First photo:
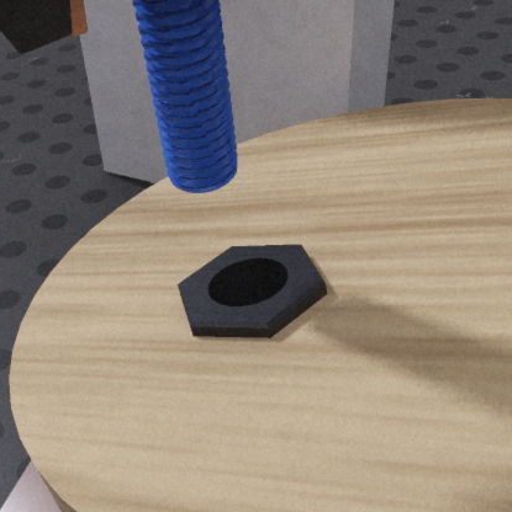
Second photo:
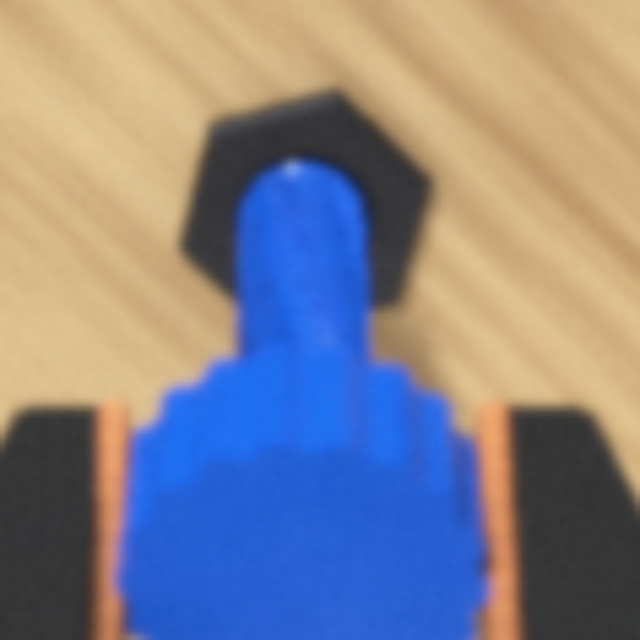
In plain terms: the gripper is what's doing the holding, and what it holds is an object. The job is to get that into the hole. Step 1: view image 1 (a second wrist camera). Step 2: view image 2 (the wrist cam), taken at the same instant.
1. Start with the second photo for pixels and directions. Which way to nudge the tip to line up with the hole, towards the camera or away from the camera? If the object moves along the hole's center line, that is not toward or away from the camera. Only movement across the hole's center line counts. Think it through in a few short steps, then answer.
The second photo: tip at (302, 215), hole at (304, 220)
The first photo: tip at (203, 171), hole at (247, 281)
Let g be the gap along the axis, d the offset away from the second photo's camera, and s the offset to the right in the second photo
s ≈ -0.1 mm
In the second photo it looks -0.3 mm out along the axis: 0.34 g + 0.94 d = -0.3
In the first photo it looks 13.0 mm out along the axis: 0.83 g - 0.52 d + 0.19 s = 13.0
Solving: g = 12.6 mm, d = -4.9 mm
Final answer: away
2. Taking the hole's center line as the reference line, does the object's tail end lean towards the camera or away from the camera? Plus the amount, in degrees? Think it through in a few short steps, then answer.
If it were straight, the object would be seen about 20° from end-on
It's seen about 34° from end-on
Its tail end leans 34 - 20 = 14° away from the camera, so its tip points towards the camera
Final answer: 14° away
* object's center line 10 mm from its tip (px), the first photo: (190, 91)
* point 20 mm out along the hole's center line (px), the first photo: (207, 119)
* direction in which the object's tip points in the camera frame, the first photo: [0.16, 0.59, 0.79]
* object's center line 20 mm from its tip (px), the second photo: (302, 415)
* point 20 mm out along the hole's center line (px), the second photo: (304, 332)
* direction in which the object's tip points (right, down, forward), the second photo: [0.00, -0.60, 0.80]
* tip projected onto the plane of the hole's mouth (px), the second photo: (302, 151)
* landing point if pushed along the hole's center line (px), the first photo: (228, 265)
